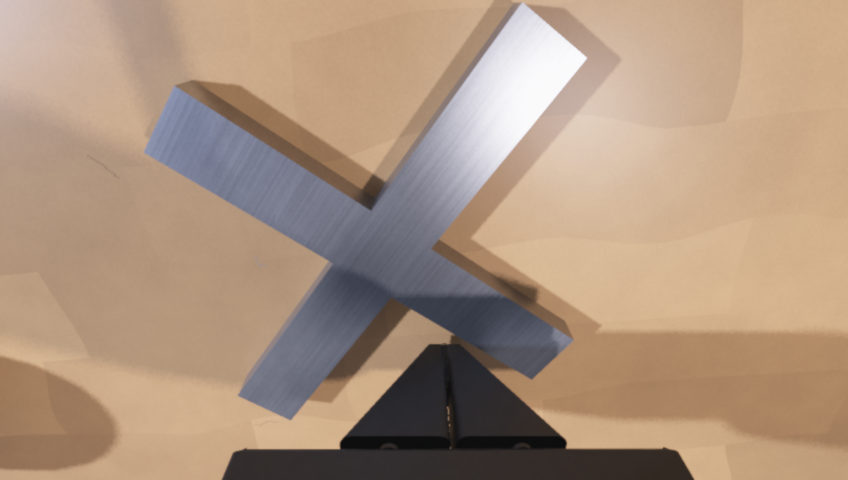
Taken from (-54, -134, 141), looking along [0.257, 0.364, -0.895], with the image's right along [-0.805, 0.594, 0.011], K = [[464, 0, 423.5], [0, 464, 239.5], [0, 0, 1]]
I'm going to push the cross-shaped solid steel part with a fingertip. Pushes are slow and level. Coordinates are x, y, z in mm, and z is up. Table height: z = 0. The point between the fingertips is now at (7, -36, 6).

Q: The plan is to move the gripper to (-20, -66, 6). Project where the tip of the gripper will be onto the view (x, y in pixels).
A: (460, 259)

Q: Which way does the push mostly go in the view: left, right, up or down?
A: up

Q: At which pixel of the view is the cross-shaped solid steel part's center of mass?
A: (382, 248)

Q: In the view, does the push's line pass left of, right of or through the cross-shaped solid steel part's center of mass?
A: Right of it

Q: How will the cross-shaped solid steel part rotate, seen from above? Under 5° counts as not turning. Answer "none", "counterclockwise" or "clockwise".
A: counterclockwise
